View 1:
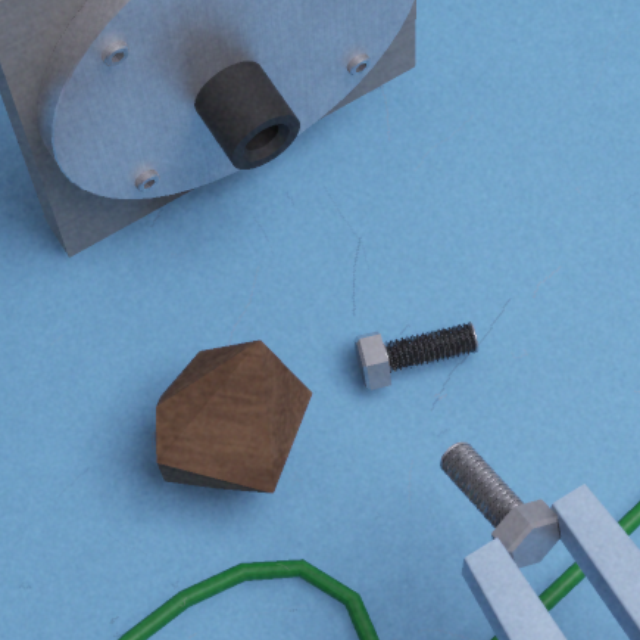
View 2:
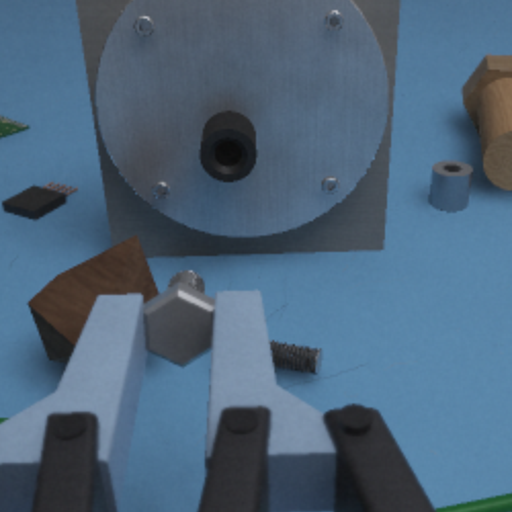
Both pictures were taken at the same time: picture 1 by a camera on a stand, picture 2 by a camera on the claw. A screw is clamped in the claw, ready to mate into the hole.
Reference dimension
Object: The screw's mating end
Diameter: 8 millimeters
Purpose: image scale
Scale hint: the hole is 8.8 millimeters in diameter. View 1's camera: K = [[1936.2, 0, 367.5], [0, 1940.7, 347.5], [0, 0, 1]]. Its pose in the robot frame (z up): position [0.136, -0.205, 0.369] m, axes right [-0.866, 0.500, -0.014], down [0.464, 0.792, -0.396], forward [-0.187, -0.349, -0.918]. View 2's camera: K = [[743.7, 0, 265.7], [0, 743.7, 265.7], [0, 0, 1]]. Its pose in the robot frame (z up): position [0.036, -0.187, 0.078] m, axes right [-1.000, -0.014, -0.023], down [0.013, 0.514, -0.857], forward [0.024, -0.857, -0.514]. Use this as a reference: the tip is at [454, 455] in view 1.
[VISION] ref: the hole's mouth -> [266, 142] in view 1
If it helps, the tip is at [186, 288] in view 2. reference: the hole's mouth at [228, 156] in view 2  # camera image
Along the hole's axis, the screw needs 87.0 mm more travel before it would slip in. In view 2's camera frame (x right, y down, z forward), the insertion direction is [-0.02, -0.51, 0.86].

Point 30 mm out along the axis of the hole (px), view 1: [336, 244]
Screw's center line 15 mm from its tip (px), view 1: [497, 502]
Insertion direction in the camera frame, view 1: [-0.53, -0.77, 0.34]
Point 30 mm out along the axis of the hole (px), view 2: [225, 197]
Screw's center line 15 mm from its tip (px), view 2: [183, 308]
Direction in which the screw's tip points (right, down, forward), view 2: [-0.06, -0.23, 0.97]
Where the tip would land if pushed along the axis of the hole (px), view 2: [206, 137]
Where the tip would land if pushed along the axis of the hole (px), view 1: [239, 142]
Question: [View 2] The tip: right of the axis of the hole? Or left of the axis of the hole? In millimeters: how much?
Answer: 7 mm left
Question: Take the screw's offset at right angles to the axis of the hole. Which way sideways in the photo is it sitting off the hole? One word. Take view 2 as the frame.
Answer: left
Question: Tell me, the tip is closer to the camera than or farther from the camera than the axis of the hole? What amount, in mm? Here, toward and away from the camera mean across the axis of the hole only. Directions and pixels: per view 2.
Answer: 6 mm closer
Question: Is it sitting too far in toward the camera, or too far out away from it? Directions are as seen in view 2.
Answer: Too far in toward the camera
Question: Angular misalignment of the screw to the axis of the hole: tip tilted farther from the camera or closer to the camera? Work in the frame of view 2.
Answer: Farther
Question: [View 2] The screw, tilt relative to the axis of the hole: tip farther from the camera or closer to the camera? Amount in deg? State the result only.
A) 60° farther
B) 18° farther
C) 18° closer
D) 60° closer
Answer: B
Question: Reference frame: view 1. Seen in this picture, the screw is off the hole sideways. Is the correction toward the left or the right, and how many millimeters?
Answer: Toward the right, 5 mm
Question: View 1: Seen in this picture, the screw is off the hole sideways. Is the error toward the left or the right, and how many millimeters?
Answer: Toward the left, 5 mm
